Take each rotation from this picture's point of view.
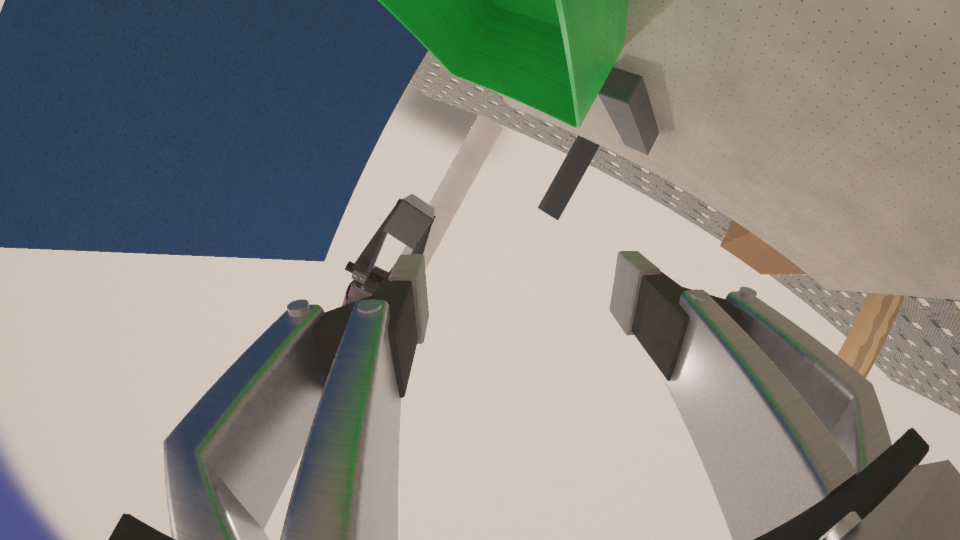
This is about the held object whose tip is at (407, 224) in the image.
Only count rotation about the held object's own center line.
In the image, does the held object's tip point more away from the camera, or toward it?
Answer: Toward
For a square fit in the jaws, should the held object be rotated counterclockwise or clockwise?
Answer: Counterclockwise
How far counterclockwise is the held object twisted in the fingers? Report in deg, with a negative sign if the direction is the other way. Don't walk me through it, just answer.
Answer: -7
